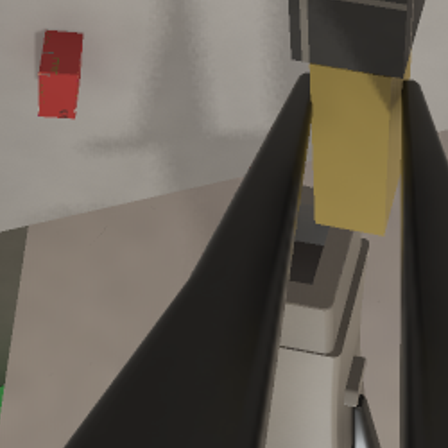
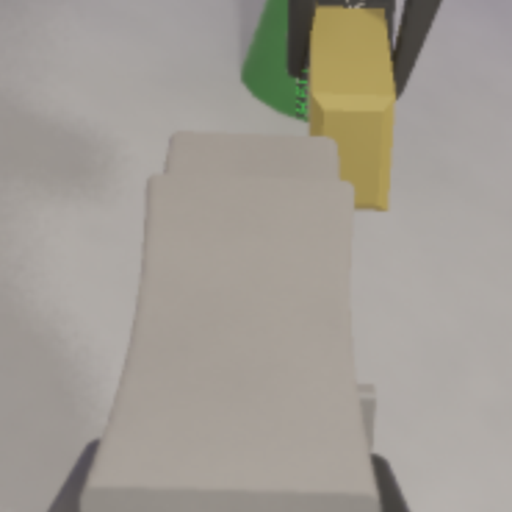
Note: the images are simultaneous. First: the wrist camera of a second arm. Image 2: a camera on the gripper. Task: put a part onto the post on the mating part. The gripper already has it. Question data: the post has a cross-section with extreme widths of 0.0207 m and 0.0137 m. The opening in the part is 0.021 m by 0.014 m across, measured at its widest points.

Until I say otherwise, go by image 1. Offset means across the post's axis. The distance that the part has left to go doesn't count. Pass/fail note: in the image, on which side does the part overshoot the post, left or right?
Left
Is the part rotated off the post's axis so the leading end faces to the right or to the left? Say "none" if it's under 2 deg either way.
none
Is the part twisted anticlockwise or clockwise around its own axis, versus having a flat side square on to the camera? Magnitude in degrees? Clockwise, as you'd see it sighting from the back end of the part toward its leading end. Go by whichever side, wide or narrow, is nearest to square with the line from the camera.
18 deg anticlockwise
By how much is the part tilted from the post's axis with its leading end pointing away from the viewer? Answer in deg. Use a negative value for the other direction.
+1
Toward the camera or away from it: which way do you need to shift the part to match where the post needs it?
Toward
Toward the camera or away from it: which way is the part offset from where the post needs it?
Away
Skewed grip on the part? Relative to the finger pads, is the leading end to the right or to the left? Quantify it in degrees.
0 deg
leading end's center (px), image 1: (293, 240)
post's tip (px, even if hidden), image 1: (361, 194)
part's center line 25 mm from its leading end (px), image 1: (297, 303)
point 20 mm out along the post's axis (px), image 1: (360, 252)
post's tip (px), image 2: (351, 158)
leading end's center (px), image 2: (251, 232)
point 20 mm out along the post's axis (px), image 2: (354, 211)
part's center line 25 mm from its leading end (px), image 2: (247, 309)
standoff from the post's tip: 23.4 mm
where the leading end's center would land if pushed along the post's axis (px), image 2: (256, 168)
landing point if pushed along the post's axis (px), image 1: (289, 172)
